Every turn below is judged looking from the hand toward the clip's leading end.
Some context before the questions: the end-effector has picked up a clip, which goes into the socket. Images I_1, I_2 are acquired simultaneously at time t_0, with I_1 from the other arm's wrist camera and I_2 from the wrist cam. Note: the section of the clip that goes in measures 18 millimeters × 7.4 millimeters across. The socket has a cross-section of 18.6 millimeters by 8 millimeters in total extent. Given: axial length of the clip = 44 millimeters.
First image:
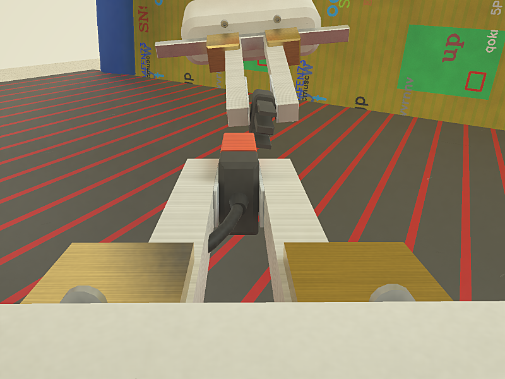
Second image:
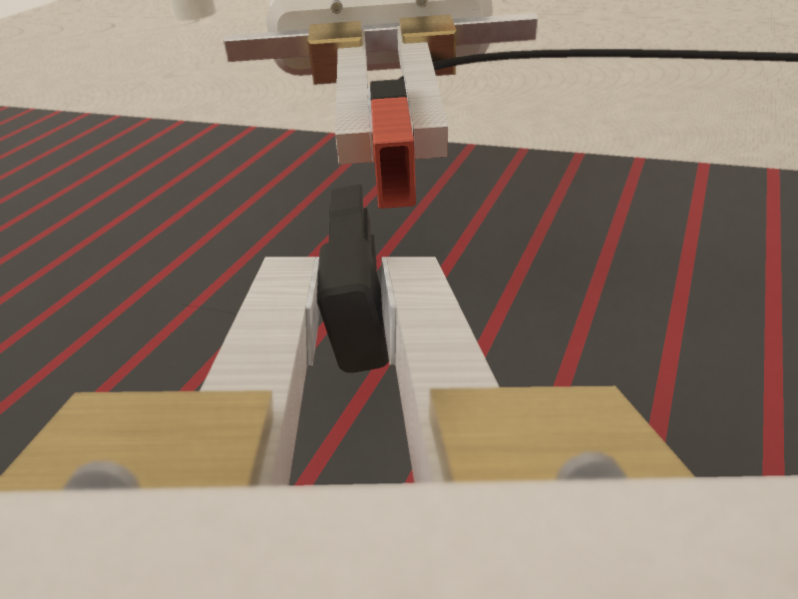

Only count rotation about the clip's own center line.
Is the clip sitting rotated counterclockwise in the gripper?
Yes

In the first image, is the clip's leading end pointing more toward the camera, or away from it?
Toward
